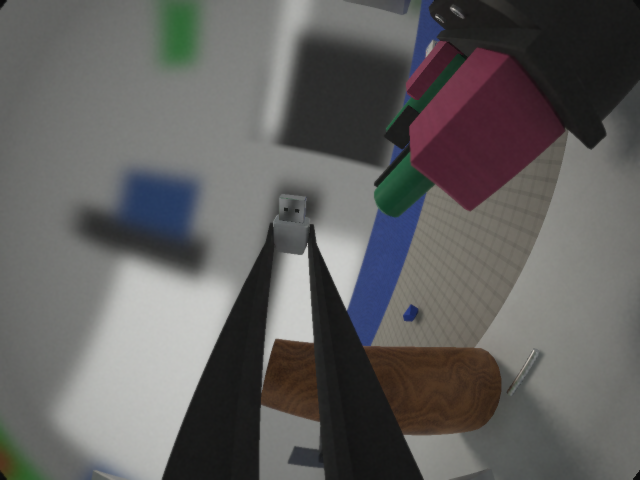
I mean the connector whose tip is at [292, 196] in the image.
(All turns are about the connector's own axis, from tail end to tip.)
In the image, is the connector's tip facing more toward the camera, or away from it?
toward
